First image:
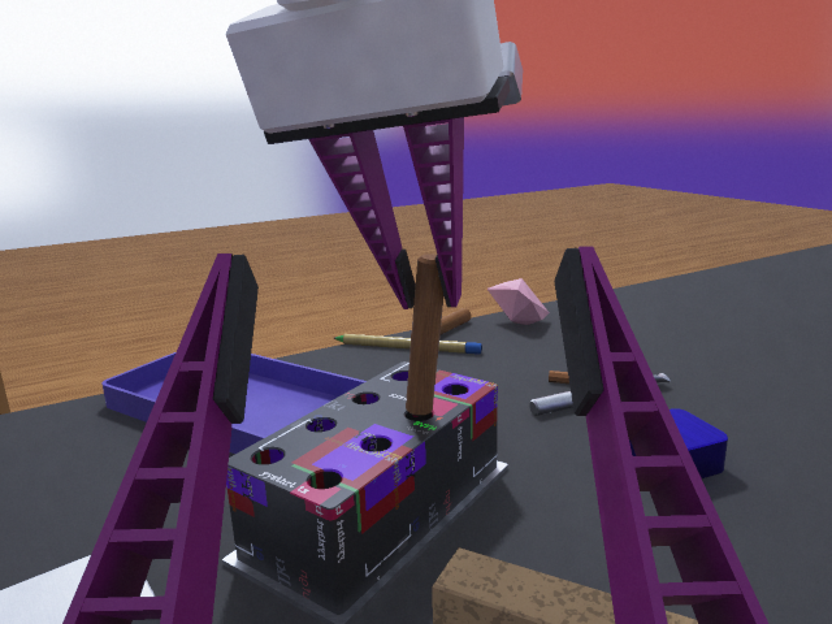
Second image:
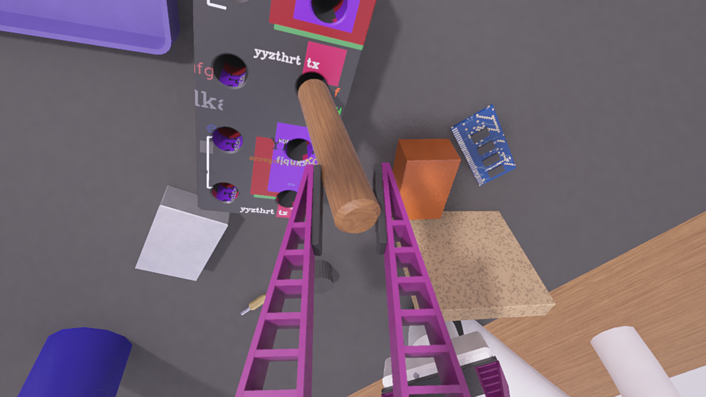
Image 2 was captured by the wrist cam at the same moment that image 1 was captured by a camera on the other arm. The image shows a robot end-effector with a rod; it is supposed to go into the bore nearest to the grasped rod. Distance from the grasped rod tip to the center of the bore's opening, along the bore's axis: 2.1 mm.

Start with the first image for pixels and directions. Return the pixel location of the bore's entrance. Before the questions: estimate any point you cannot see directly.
(419, 413)
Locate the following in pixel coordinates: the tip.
(418, 410)
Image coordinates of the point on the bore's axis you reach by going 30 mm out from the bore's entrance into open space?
(417, 358)
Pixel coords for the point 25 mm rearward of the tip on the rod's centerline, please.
(422, 365)
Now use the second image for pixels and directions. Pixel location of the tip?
(313, 92)
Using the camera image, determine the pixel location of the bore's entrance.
(312, 88)
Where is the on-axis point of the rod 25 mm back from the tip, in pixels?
(323, 121)
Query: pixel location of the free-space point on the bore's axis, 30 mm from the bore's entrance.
(315, 123)
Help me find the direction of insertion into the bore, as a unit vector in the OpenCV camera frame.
[-0.13, -0.68, 0.72]
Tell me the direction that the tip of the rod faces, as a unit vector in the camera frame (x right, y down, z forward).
[-0.24, -0.67, 0.71]
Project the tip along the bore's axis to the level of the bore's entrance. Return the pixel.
(312, 90)
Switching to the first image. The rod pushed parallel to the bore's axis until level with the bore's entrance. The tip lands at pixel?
(419, 414)
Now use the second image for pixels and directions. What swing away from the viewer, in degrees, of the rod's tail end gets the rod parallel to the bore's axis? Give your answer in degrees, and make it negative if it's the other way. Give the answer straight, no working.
0
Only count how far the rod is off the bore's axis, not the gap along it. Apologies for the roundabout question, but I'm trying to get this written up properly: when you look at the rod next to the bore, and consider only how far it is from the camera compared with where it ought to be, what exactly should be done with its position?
Move it closer to the camera
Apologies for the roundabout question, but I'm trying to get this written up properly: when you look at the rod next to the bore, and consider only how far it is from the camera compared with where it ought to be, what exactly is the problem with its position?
It's too far from the camera
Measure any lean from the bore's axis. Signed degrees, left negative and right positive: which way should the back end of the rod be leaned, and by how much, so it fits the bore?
-7°
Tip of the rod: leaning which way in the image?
Left
